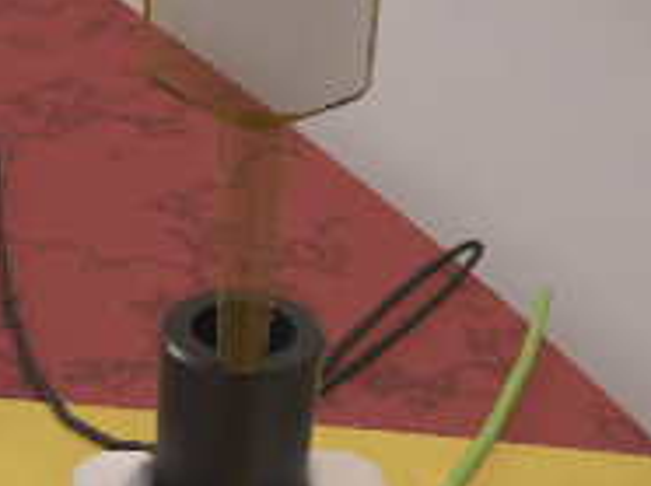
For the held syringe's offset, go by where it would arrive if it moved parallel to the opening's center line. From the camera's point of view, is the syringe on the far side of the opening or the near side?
The near side
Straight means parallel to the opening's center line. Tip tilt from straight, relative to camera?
5° away from the camera.
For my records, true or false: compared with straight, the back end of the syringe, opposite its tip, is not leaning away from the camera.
True
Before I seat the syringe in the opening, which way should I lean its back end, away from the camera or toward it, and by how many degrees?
Away from the camera, by 5 degrees.
